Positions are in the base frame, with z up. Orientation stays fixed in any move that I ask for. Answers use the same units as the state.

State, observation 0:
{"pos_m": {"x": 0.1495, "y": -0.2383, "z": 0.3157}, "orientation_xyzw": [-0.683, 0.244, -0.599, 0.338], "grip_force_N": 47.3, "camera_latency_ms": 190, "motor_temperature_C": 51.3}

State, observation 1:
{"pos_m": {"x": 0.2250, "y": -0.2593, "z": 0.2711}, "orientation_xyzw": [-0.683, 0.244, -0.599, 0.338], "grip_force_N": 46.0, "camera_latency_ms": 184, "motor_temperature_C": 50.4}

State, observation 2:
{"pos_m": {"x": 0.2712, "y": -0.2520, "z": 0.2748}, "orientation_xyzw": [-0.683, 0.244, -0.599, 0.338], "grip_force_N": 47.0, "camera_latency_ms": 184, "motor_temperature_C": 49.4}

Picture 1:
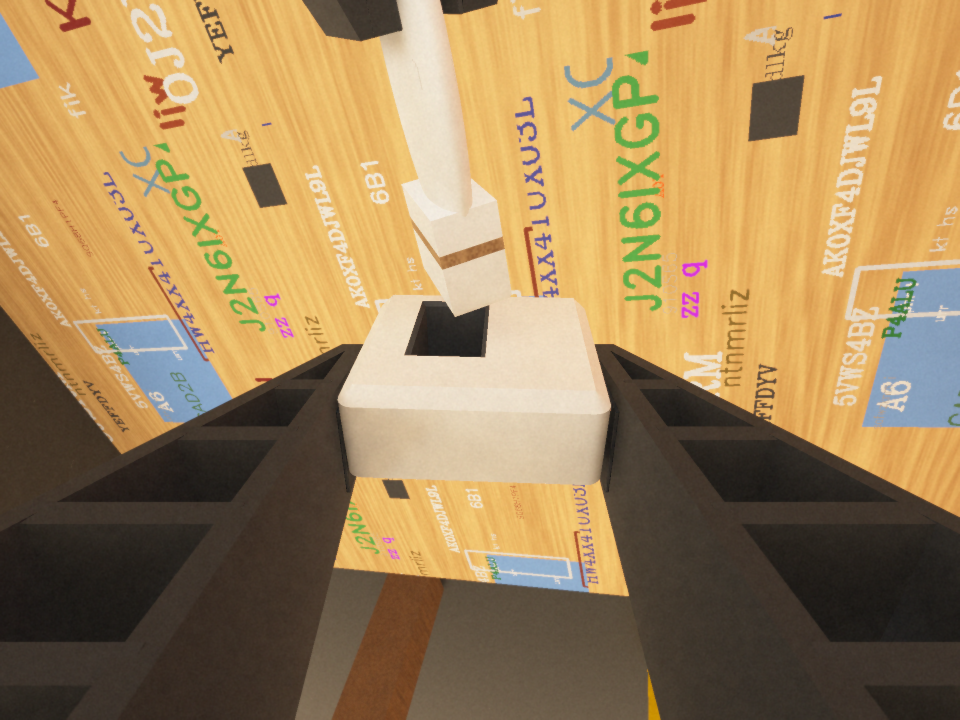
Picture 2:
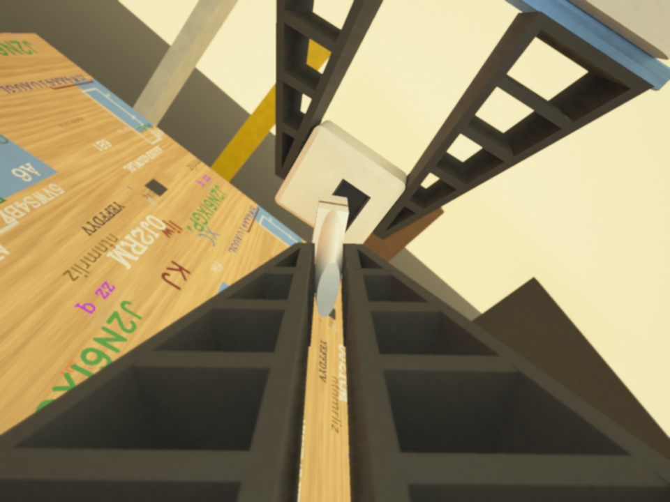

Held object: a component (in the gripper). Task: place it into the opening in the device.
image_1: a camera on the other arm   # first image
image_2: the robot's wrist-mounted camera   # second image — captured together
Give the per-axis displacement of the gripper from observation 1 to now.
{"x": 0.0462, "y": 0.0073, "z": 0.0037}
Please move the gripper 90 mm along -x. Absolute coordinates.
{"x": 0.1812, "y": -0.2520, "z": 0.2748}
